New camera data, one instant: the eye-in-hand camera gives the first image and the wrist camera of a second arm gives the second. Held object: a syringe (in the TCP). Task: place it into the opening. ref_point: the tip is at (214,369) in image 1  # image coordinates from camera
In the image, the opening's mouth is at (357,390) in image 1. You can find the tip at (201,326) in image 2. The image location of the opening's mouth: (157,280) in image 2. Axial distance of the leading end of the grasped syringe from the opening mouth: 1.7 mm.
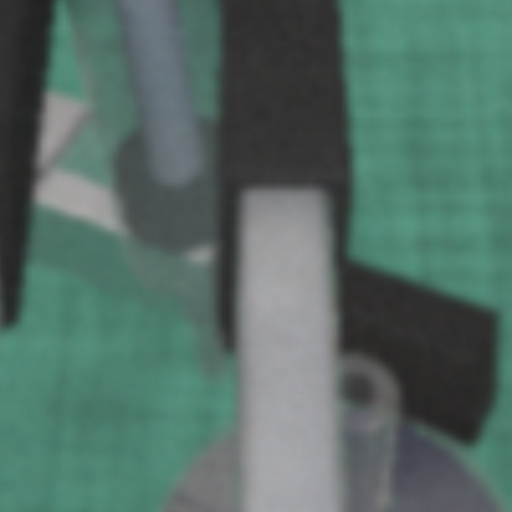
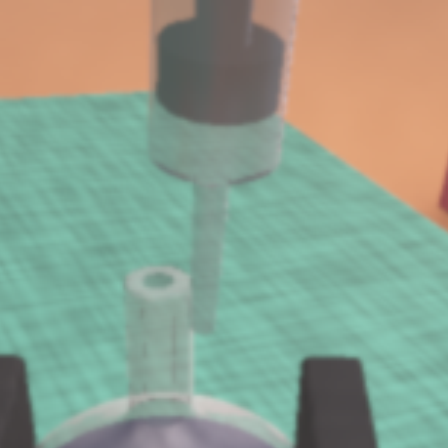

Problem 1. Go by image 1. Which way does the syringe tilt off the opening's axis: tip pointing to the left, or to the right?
Right

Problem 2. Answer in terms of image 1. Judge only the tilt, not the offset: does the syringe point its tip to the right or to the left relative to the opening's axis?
Right

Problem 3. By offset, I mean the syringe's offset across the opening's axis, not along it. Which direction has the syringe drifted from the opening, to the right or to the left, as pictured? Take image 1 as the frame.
It has drifted to the left.

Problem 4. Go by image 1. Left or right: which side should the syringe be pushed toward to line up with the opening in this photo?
right
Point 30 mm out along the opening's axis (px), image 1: (375,215)
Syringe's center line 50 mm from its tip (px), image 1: (155,53)
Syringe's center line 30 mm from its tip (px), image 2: (218,88)
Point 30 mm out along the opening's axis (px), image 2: (151,53)
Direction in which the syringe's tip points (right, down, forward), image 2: [-0.07, 0.78, 0.62]
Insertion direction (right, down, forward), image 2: [-0.01, 0.84, 0.54]
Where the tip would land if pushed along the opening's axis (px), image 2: (201,338)
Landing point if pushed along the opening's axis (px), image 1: (214,378)

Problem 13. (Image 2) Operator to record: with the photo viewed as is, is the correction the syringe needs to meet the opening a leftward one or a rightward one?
Leftward

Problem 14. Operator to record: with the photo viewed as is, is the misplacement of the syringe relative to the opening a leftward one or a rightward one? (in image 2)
Rightward
